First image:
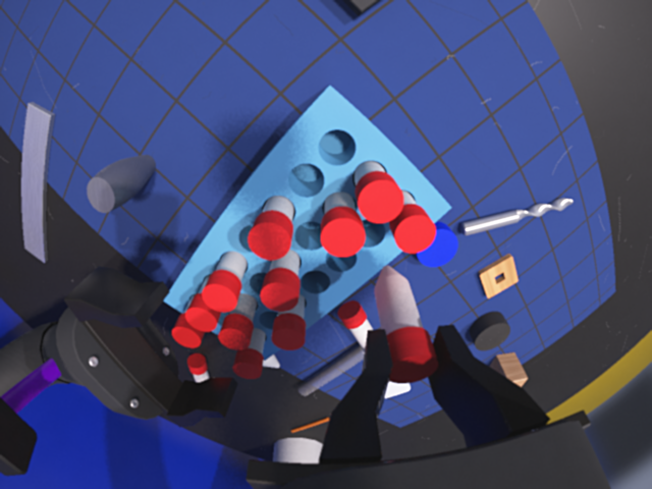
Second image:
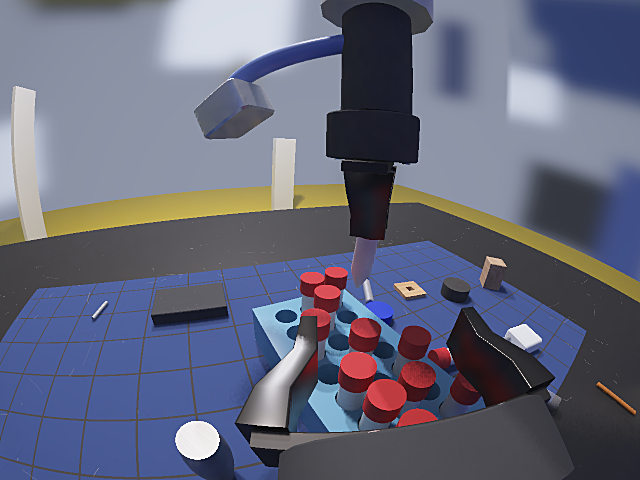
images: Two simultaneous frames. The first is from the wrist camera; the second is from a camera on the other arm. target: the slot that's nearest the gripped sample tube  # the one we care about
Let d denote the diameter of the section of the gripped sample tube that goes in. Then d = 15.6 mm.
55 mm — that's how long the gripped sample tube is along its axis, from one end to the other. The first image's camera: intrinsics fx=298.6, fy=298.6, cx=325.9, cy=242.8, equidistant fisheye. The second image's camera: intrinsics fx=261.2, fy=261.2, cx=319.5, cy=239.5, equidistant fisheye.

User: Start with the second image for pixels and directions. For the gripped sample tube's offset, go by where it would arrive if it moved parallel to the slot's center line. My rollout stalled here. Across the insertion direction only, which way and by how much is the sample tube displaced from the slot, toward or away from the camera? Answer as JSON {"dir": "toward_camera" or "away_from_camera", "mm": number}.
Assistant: {"dir": "away_from_camera", "mm": 4}
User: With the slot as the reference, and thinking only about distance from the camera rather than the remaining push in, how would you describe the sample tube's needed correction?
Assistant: Closer to the camera
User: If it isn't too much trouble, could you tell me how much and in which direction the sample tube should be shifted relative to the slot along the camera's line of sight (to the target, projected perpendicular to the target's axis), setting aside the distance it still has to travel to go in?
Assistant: 4 mm toward the camera
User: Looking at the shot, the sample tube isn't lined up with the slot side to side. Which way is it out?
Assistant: Right
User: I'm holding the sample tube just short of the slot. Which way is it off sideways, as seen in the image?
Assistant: Right.
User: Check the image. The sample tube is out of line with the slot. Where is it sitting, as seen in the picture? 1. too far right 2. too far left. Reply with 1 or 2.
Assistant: 1
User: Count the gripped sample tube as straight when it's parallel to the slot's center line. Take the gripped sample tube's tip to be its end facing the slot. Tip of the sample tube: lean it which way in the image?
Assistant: Right
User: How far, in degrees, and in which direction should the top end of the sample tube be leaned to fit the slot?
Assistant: 3° to the left
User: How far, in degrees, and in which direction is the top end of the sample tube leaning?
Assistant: 3° to the right
